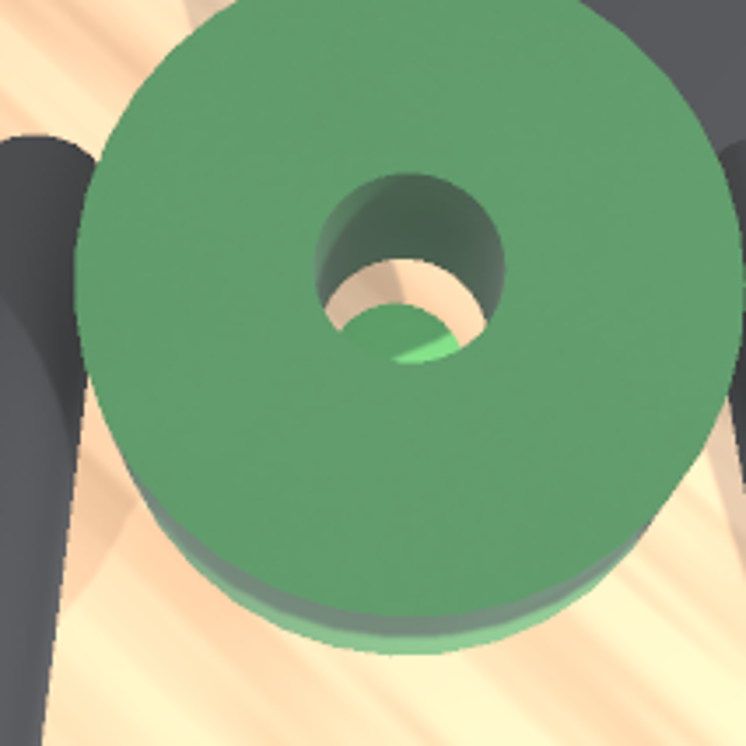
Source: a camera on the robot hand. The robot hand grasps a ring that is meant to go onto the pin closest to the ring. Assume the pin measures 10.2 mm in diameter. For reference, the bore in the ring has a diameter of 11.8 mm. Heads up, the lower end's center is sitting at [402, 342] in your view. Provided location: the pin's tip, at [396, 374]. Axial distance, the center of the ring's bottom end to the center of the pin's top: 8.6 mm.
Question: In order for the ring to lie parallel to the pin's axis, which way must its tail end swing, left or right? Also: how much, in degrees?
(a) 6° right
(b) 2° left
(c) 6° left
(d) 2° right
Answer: d
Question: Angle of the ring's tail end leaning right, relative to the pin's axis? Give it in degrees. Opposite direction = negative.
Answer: -2
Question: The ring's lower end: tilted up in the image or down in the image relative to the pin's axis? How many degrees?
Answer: 4° down
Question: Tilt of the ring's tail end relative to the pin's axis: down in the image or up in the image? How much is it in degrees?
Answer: 4° up
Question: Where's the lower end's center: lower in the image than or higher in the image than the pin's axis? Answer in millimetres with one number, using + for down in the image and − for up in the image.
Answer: -0.9
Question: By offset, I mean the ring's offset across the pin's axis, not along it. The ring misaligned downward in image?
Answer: No
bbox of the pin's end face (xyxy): [326, 303, 466, 446]
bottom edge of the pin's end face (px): [396, 446]
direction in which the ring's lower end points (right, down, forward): [0.00, 0.43, 0.90]
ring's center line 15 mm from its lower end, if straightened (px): [415, 306]
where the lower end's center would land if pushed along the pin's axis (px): [396, 361]
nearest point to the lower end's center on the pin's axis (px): [402, 356]
